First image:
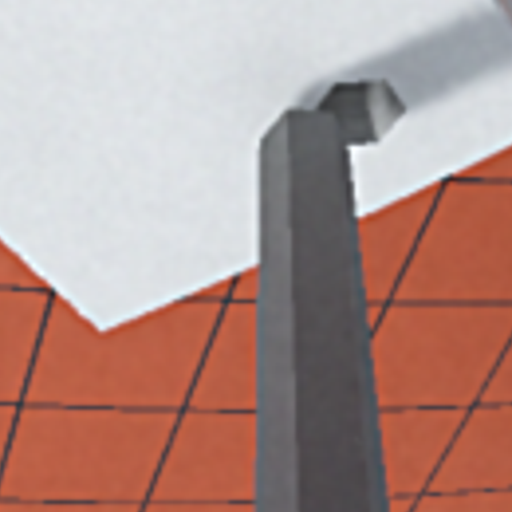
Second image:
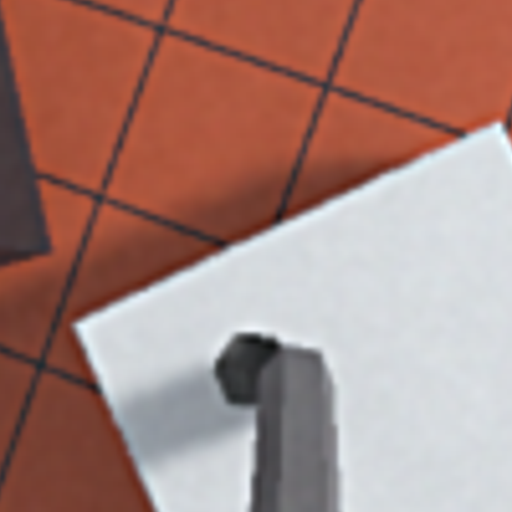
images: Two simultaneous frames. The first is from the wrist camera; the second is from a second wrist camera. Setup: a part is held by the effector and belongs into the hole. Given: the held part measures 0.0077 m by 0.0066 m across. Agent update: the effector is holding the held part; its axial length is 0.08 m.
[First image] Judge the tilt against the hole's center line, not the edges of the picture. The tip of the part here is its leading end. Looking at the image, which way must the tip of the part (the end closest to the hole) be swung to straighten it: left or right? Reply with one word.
left
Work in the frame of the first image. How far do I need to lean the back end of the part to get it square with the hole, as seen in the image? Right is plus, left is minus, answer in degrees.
4°
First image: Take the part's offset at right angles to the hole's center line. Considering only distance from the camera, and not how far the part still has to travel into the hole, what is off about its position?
It is too close to the camera
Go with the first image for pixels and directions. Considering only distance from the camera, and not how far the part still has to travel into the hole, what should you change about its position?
Move it farther from the camera
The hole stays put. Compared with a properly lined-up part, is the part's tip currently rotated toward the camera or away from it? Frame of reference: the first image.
The tip is rotated 18° away from the camera.
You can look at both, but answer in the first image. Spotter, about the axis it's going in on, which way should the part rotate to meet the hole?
Counterclockwise
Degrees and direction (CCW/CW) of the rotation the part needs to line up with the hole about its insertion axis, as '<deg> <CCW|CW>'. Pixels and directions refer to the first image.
7 CCW
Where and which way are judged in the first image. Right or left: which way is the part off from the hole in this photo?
It's off to the left.
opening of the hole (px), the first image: (357, 114)
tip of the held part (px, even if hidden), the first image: (304, 142)
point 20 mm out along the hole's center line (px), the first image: (406, 290)
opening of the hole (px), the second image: (252, 370)
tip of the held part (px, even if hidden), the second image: (297, 376)
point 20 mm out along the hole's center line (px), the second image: (220, 366)
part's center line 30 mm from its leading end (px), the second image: (296, 474)
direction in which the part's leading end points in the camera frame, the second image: [0.01, -0.23, 0.97]
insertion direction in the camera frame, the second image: [0.13, 0.07, 0.99]
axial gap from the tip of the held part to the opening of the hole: 0.31 cm
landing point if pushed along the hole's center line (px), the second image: (301, 377)
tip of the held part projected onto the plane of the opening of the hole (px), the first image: (298, 117)
